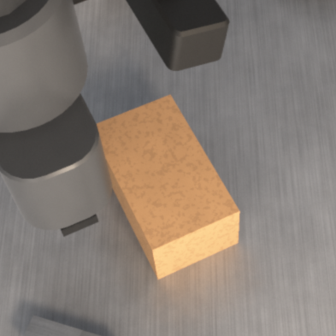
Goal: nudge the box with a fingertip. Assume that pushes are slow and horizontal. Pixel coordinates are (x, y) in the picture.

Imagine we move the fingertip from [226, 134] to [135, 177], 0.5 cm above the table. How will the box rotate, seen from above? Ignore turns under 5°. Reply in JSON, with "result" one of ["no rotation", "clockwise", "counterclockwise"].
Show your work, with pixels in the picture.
In the picture, it goes mostly left.
The center of mass is at [164, 184]. Projected to the push's height, it's at [165, 197].
The push's line passes above the center of mass.
Pushing left, above the center of mass, turns it counterclockwise.
Answer: {"result": "counterclockwise"}
